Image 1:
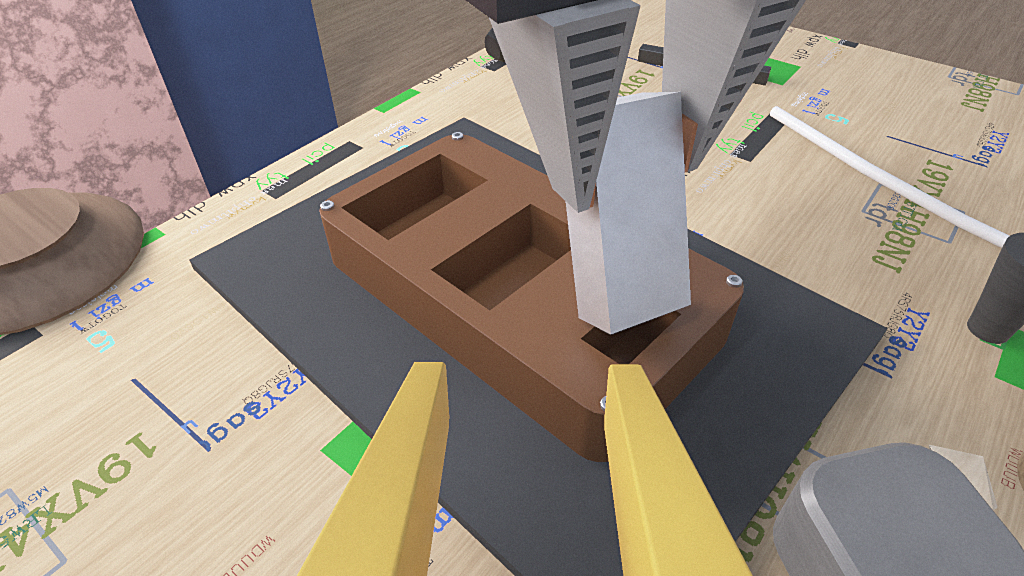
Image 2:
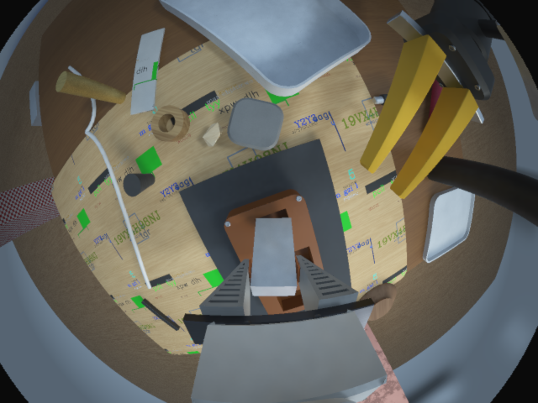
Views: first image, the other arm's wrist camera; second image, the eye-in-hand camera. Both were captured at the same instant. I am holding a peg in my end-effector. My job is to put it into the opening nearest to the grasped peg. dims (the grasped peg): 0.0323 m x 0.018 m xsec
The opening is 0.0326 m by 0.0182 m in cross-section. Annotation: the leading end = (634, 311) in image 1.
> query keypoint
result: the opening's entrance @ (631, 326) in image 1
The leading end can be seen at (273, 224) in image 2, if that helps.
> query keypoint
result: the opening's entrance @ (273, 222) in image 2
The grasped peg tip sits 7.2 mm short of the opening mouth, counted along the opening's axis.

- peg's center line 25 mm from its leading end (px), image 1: (628, 239)
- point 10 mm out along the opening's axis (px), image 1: (635, 305)
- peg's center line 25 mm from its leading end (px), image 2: (273, 245)
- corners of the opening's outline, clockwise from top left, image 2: (254, 219), (285, 208), (291, 224), (260, 235)
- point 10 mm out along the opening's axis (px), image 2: (273, 225)
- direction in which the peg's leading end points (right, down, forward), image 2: [0.05, -0.66, 0.75]
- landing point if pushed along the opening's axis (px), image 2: (273, 222)
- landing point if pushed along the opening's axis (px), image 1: (631, 326)
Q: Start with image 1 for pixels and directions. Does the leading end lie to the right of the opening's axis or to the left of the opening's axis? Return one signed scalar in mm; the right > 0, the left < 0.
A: 0.0
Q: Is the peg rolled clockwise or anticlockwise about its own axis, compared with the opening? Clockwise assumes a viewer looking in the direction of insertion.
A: clockwise
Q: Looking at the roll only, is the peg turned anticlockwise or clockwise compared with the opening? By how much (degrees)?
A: 17.0 degrees clockwise
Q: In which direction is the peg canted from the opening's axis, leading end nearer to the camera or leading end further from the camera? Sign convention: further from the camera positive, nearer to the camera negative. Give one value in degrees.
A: -21.5
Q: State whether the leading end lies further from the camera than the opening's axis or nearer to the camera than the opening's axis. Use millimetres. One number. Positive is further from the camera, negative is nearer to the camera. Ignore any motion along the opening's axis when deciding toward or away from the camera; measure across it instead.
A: +0.1
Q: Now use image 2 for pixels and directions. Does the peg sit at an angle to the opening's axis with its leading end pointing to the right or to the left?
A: right
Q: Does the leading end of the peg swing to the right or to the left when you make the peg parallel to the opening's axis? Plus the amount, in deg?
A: 9.1 degrees left
